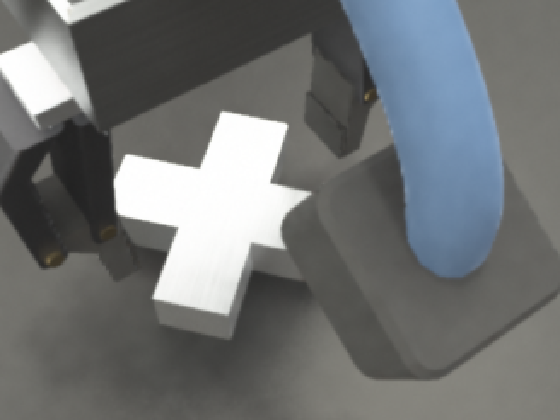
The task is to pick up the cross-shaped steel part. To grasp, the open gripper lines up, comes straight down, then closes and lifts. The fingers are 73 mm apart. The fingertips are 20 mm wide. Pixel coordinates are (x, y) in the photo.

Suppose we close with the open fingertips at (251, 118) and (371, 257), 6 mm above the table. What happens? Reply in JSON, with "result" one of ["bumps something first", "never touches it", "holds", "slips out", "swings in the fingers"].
{"result": "slips out"}
